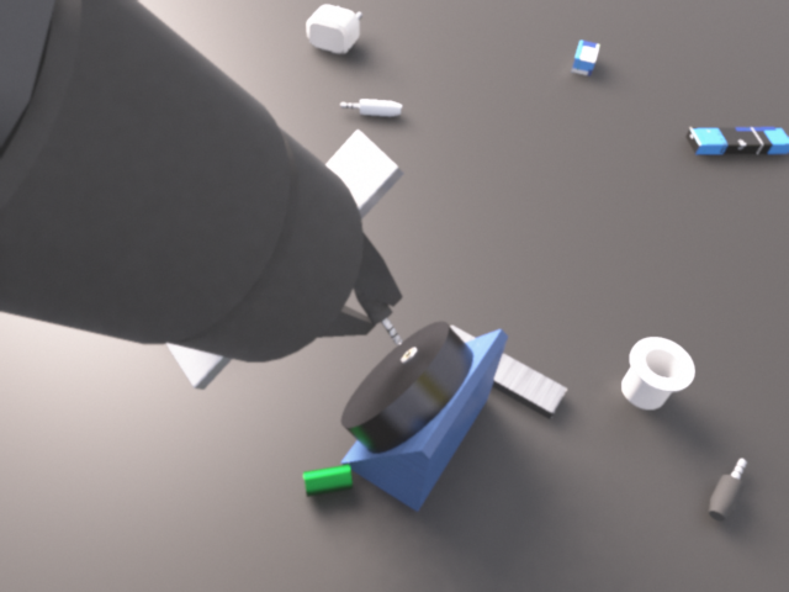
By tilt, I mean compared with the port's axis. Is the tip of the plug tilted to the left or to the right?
The tip is tilted to the left.
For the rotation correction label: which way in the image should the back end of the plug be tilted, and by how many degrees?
Left, 10°
